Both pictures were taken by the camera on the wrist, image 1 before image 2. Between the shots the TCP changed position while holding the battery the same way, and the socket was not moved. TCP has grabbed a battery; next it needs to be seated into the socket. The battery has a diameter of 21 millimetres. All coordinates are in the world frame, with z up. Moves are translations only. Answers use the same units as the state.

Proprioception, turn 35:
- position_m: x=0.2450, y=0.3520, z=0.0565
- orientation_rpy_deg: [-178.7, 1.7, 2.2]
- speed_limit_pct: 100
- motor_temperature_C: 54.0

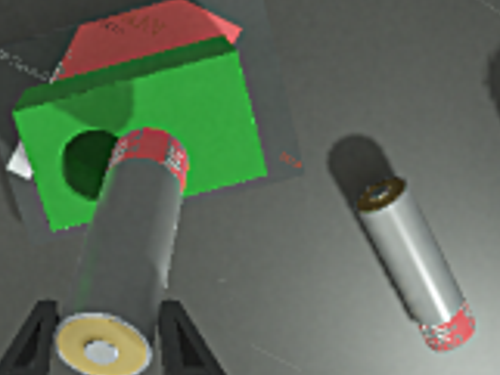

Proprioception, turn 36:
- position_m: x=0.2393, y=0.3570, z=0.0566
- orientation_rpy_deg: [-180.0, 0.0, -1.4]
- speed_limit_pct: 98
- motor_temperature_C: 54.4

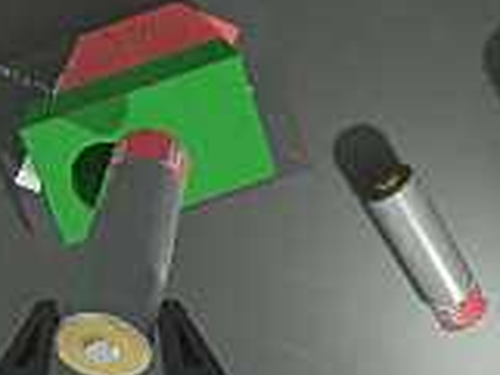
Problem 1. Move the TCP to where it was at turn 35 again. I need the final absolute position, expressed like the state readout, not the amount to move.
x=0.2450, y=0.3520, z=0.0565
